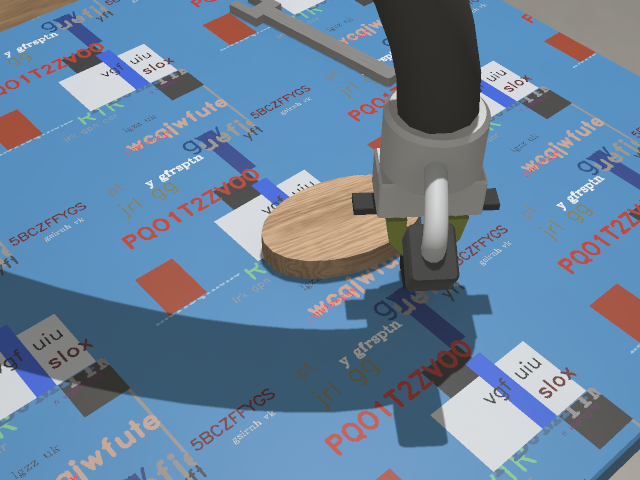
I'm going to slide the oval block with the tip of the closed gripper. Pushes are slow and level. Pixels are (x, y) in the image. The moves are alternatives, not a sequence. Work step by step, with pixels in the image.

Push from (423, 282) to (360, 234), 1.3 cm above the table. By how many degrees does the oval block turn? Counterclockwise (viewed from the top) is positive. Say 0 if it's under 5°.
Center of mass: (343, 224)
The line of the push goes through the center of mass.
That leaves almost no lever to turn it.
Answer: 0

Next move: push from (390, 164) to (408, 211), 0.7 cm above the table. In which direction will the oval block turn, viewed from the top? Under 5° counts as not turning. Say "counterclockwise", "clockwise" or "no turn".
Center of mass: (343, 224)
Looking along the push, its line passes 5.2 cm left of the center of mass.
Pushing on the left turns it clockwise.
Answer: clockwise

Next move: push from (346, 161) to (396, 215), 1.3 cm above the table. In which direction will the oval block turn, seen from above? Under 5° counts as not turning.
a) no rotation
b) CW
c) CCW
Center of mass: (343, 224)
Looking along the push, its line passes 3.7 cm left of the center of mass.
Pushing on the left turns it clockwise.
Answer: b
